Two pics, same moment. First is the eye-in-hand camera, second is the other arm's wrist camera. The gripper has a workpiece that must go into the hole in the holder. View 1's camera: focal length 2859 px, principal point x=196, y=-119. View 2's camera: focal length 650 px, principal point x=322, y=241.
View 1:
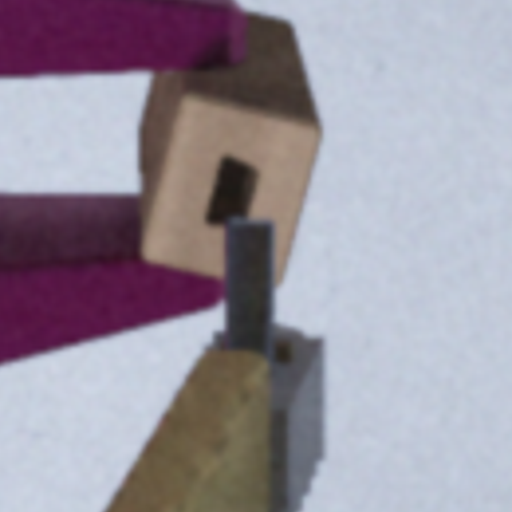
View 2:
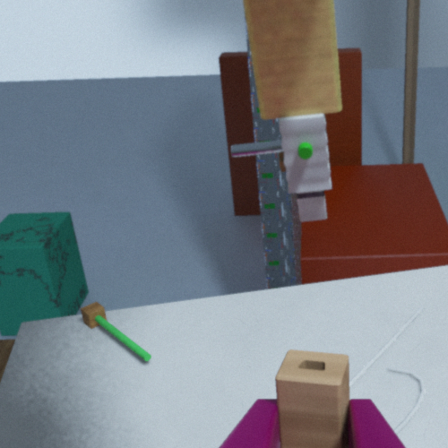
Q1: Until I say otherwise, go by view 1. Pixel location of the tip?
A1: x=286, y=359
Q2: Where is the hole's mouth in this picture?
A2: x=232, y=193
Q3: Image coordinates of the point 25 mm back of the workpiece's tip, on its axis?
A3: x=216, y=497
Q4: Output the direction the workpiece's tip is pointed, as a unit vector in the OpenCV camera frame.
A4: [0.17, -0.12, 0.98]
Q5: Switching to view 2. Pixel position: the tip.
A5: x=313, y=217
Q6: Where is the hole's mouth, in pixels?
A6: x=312, y=365
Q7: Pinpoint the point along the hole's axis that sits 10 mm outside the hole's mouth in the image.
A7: x=310, y=319
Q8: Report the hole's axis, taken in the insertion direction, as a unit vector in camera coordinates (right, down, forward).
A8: [0.03, 0.92, 0.39]
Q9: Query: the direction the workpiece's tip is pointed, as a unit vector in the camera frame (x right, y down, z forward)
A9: [0.09, 0.81, 0.58]
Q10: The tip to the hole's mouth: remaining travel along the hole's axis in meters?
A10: 0.0297 m
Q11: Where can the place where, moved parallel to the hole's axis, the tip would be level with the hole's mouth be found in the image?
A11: x=319, y=359
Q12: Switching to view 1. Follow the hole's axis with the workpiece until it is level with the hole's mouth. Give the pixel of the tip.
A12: x=259, y=211
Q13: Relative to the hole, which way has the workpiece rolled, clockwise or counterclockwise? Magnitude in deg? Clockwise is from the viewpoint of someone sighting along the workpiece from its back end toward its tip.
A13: Counterclockwise, 14°
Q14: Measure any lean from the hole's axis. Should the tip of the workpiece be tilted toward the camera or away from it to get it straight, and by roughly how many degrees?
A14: Toward the camera, 6°
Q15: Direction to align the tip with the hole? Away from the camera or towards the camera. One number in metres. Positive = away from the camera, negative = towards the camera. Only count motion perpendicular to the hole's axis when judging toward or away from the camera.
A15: -0.0016
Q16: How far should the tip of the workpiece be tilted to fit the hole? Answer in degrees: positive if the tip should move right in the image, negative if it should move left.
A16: -11°
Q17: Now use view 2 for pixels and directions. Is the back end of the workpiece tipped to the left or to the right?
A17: left
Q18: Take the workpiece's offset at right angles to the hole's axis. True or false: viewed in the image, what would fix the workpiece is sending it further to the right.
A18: False
